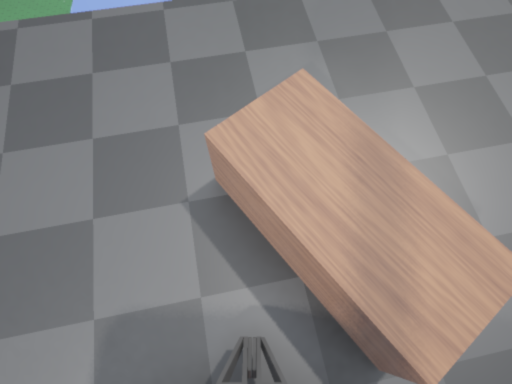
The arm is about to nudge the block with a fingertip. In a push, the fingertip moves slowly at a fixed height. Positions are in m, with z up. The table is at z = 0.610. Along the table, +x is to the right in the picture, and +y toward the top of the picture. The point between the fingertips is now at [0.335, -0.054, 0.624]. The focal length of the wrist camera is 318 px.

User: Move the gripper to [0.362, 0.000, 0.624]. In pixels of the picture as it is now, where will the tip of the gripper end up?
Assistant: [310, 211]

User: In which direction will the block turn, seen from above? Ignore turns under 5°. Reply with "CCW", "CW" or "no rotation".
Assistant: CW

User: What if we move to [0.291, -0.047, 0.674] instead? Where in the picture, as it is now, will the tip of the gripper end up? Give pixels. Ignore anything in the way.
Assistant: [84, 319]

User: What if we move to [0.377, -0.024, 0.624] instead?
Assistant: [350, 262]
